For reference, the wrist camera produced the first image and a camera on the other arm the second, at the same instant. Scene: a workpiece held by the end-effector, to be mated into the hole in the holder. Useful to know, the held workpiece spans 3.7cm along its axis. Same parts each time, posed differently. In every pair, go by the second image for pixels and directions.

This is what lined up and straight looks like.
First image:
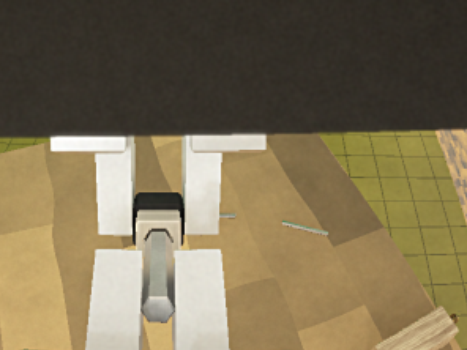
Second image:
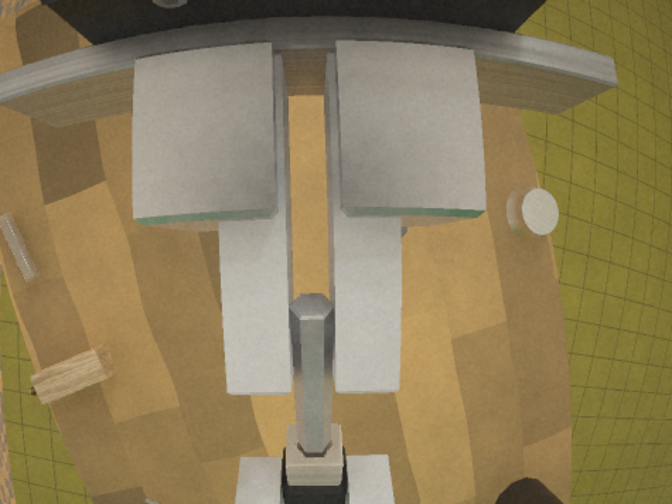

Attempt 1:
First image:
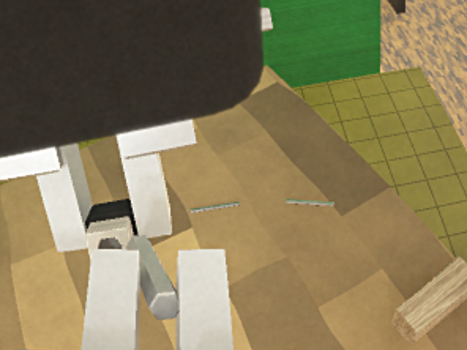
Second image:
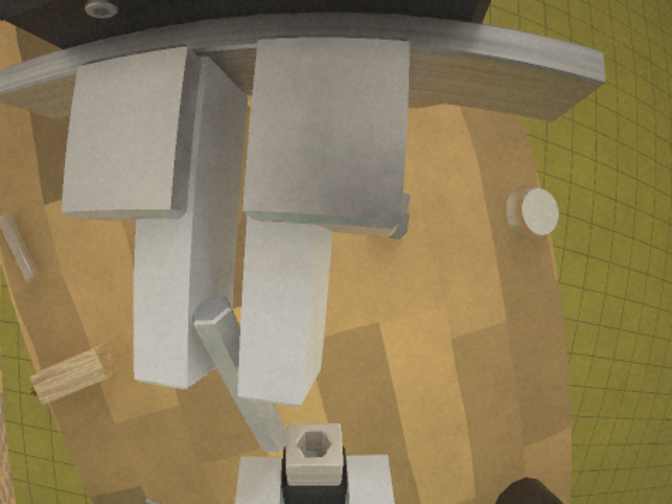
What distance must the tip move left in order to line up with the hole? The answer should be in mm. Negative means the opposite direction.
-8.2
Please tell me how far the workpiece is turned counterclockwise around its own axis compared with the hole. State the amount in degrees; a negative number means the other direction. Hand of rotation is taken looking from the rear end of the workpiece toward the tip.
-11
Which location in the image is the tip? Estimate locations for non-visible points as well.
(274, 440)
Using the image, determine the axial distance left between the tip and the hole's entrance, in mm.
1.9

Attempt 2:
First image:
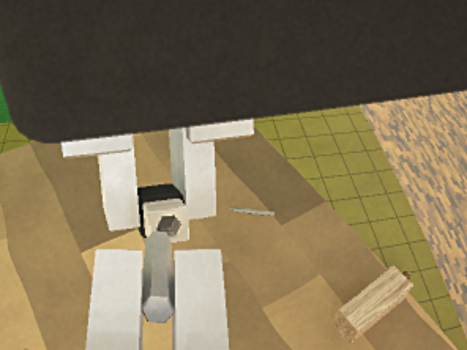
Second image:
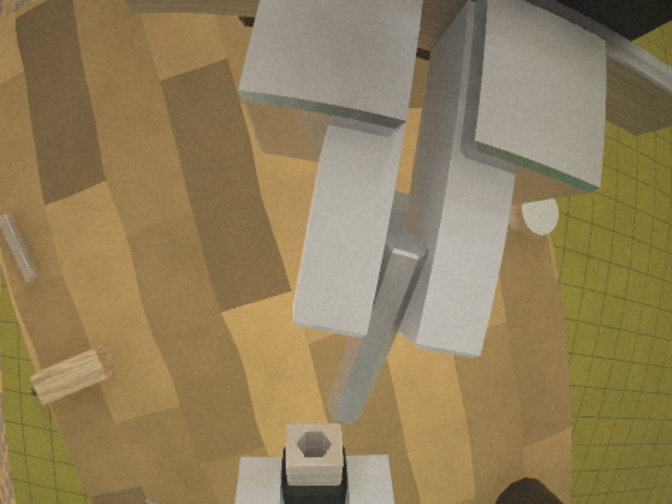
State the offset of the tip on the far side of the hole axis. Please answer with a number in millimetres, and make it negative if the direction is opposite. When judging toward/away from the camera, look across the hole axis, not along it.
-0.9
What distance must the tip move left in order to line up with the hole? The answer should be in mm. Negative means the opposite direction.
+5.7
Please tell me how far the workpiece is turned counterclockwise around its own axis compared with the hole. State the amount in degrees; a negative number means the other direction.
-11
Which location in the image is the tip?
(343, 410)
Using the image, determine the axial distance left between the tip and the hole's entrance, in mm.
12.9

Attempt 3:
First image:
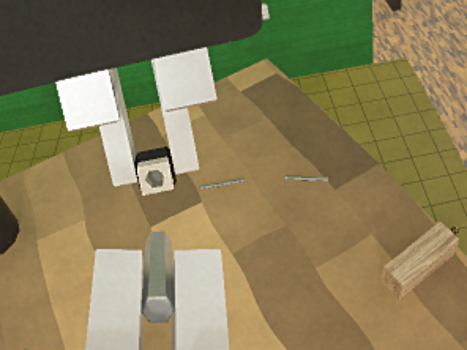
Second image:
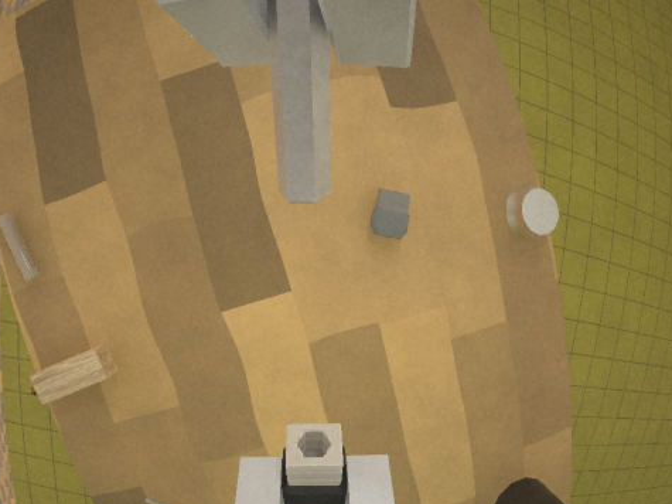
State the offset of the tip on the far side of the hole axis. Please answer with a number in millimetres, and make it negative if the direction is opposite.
+3.3
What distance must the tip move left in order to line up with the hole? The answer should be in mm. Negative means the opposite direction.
-0.6
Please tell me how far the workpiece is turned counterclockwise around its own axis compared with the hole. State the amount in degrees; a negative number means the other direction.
-8
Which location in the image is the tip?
(304, 194)
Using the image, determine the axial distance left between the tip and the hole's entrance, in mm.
53.8

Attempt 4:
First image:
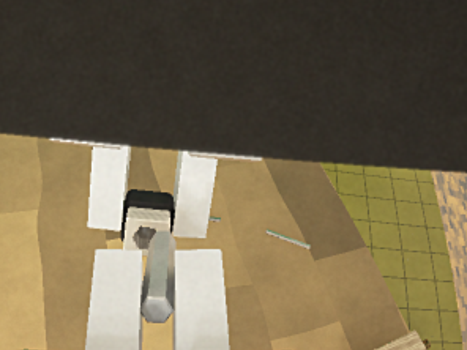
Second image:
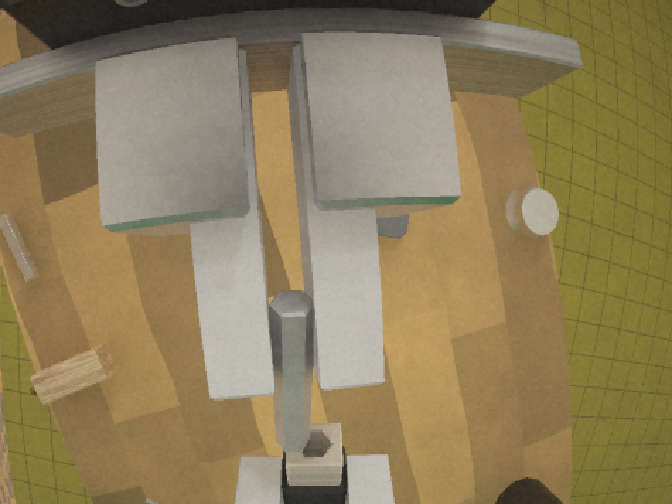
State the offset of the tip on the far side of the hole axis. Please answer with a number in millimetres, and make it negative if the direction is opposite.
-0.4
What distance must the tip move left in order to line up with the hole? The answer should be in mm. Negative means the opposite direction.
-4.4
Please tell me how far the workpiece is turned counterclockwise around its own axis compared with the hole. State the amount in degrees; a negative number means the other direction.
+5
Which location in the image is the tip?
(292, 440)
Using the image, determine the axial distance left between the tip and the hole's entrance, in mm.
1.9

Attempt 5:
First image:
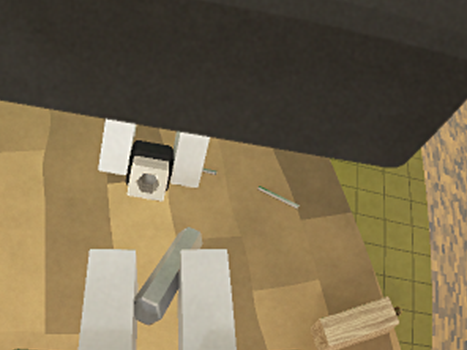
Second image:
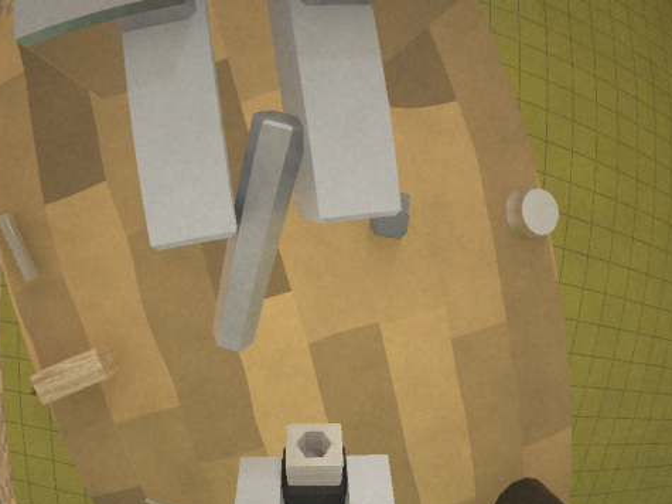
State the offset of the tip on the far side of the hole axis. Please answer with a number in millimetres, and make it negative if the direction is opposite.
+2.6
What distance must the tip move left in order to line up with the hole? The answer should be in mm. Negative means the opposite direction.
-12.9
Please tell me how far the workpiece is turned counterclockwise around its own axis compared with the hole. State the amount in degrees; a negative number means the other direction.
-7
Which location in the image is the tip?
(232, 338)
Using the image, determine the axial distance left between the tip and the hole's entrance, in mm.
29.9
